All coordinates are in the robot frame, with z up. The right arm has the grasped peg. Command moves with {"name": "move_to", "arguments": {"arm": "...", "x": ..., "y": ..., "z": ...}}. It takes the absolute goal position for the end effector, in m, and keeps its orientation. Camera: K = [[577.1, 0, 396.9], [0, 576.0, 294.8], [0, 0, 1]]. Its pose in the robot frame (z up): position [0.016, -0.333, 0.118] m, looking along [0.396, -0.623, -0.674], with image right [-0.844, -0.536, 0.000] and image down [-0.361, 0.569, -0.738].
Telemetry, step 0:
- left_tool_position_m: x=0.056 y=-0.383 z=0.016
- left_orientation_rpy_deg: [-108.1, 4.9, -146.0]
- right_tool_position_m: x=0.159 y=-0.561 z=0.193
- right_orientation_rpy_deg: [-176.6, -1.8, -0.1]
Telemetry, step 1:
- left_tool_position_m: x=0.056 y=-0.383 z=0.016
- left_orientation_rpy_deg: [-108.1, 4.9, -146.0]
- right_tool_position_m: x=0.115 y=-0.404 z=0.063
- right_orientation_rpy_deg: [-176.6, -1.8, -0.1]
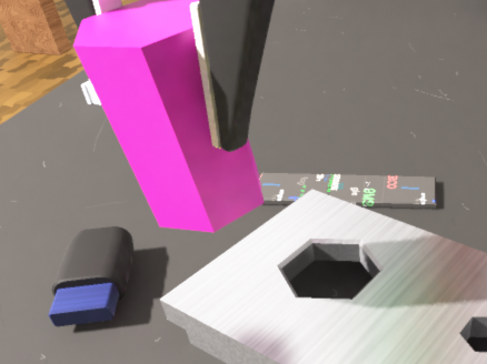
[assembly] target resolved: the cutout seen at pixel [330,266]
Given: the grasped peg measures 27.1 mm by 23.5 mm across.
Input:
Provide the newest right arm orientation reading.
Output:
[-176.6, -1.8, -0.1]

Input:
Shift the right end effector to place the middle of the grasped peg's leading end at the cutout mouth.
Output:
{"name": "move_to", "arguments": {"arm": "right", "x": 0.098, "y": -0.424, "z": 0.035}}

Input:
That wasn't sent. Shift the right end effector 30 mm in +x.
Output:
{"name": "move_to", "arguments": {"arm": "right", "x": 0.145, "y": -0.404, "z": 0.063}}

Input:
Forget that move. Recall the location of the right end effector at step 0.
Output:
x=0.159 y=-0.561 z=0.193
